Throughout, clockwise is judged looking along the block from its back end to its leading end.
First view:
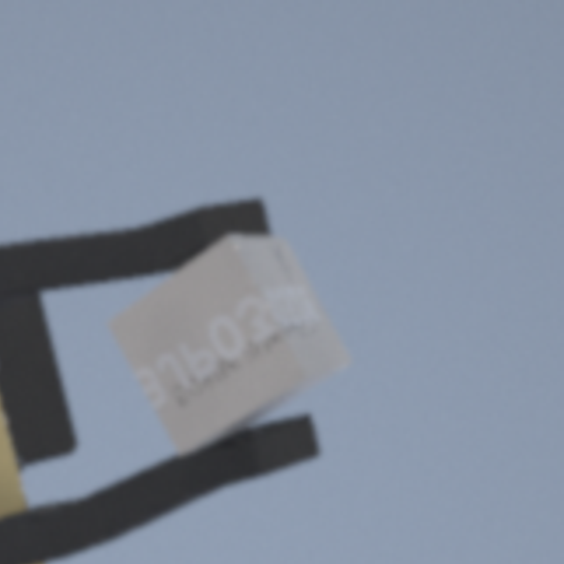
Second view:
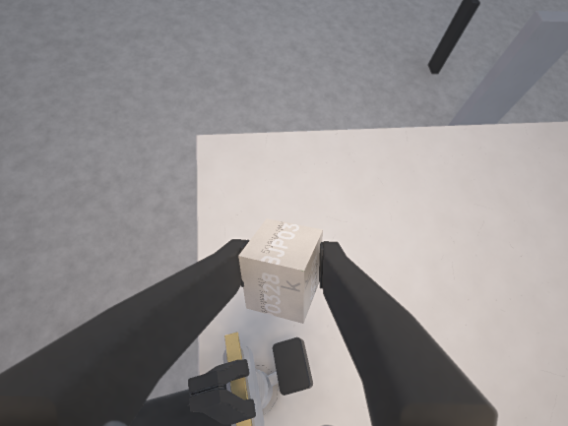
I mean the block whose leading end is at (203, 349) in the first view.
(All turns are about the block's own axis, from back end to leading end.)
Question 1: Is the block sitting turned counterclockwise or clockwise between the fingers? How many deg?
Clockwise, 16 degrees

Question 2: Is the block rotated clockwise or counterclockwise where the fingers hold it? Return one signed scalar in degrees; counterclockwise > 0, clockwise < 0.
-16
